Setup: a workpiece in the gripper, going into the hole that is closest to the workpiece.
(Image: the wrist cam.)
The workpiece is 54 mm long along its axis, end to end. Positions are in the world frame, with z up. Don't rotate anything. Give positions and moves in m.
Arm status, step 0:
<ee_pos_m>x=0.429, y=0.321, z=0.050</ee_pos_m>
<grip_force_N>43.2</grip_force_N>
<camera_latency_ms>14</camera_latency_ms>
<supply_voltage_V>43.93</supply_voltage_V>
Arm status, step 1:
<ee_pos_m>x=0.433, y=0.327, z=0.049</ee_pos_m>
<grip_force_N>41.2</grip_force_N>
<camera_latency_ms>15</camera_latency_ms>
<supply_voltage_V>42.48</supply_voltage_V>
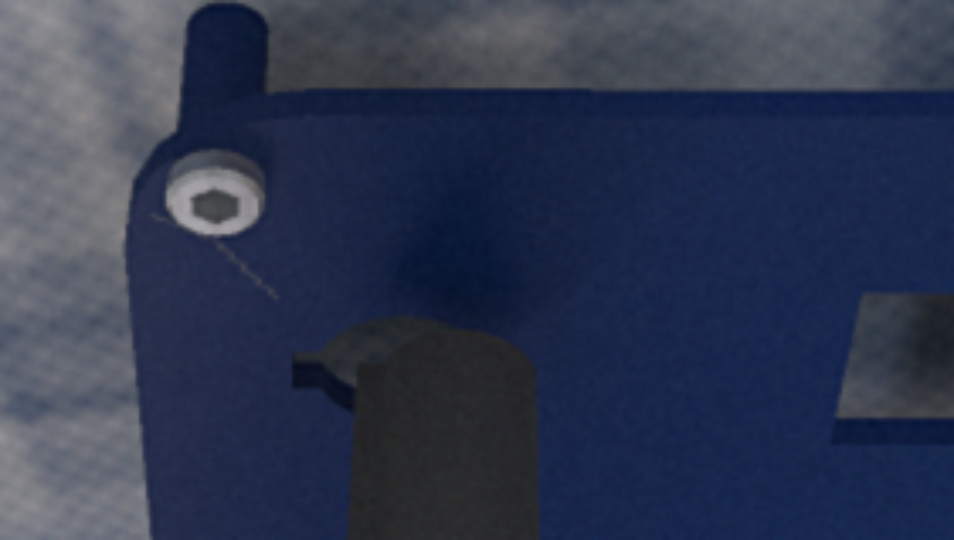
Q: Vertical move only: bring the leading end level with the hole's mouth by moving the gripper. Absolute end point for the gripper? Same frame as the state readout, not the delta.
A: x=0.433, y=0.327, z=0.046
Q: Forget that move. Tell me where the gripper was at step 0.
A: x=0.429, y=0.321, z=0.050
